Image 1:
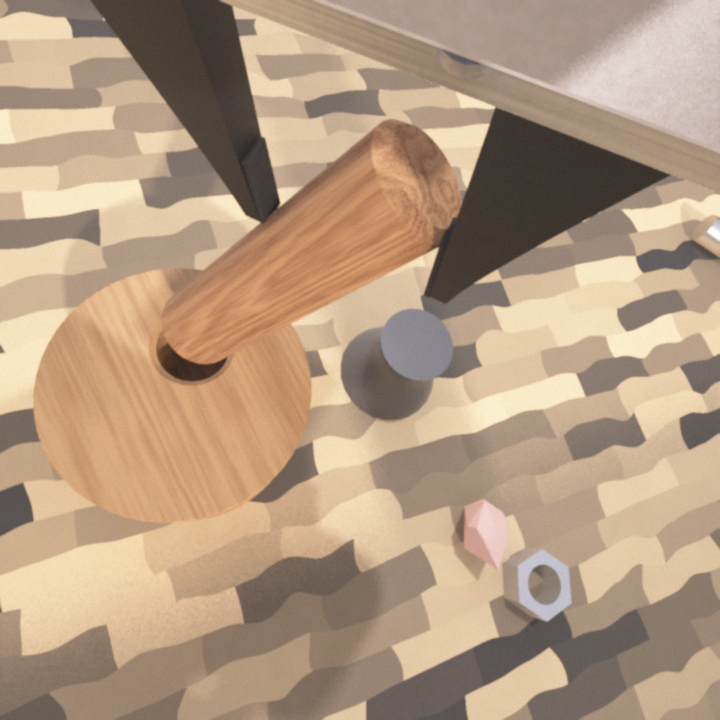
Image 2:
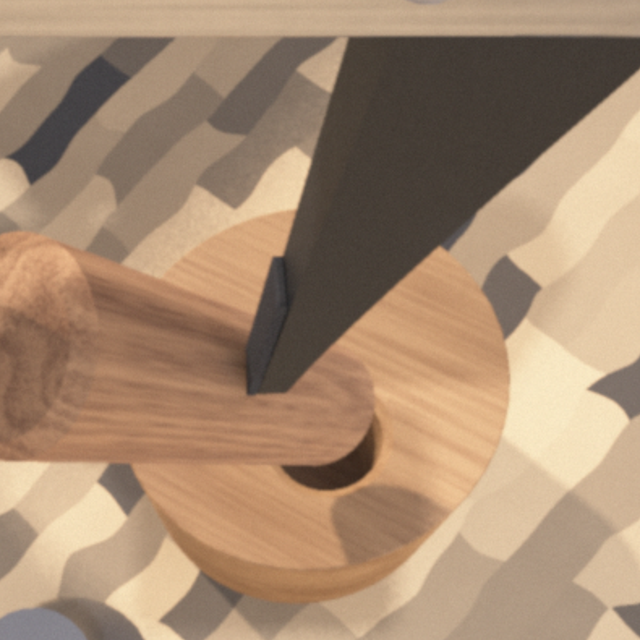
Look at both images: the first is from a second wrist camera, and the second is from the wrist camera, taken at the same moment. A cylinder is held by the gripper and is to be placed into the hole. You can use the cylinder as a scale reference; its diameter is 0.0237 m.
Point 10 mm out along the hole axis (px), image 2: (331, 420)

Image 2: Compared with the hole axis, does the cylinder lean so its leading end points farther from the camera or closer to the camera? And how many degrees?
20.9° farther

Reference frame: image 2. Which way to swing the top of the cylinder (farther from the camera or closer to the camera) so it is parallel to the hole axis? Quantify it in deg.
20.9° farther
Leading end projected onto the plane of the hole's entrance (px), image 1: (202, 349)
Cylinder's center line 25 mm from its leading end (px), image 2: (264, 395)
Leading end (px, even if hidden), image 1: (197, 328)
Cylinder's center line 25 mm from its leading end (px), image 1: (238, 300)
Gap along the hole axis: 21 mm
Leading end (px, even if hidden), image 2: (318, 405)
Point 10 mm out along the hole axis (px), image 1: (190, 336)

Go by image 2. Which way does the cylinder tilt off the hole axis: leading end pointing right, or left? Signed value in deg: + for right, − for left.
21.0

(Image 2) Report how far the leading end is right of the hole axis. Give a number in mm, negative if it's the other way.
-3

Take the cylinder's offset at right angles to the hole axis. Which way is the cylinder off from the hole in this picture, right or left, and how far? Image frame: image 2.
Left, 3 mm

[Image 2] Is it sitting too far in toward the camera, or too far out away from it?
Too far in toward the camera

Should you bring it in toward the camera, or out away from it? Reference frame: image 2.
Out away from it
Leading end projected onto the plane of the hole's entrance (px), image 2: (312, 439)
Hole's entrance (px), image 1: (192, 346)
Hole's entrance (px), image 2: (327, 436)
